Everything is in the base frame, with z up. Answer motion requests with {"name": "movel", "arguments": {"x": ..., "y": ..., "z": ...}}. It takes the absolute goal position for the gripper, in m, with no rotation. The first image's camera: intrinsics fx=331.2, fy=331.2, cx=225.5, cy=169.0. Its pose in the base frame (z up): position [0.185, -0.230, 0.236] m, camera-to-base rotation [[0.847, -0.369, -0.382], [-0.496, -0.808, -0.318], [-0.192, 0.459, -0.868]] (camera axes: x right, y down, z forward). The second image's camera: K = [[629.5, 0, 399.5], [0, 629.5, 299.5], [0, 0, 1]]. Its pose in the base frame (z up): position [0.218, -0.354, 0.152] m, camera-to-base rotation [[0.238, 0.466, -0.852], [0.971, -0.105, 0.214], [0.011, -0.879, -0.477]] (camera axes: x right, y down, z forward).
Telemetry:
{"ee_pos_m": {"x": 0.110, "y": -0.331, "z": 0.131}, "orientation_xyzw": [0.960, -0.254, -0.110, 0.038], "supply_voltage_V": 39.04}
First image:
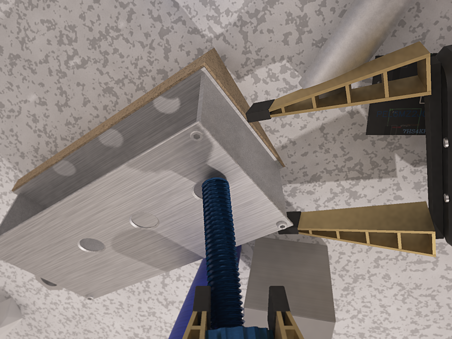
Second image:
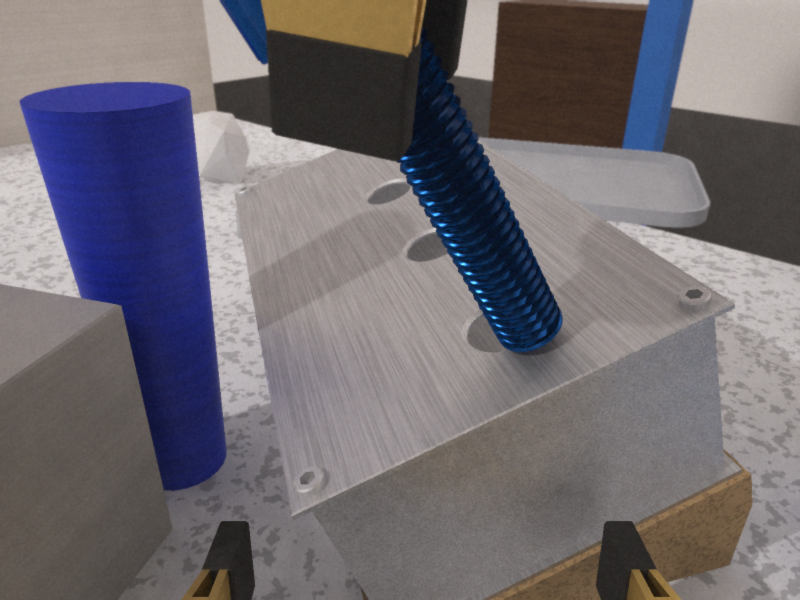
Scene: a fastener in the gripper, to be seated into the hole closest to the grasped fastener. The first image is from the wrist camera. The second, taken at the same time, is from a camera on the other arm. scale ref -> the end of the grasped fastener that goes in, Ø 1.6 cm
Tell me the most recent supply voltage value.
39.04 V
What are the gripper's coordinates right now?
{"x": 0.110, "y": -0.331, "z": 0.131}
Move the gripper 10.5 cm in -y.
{"name": "movel", "arguments": {"x": 0.110, "y": -0.436, "z": 0.131}}
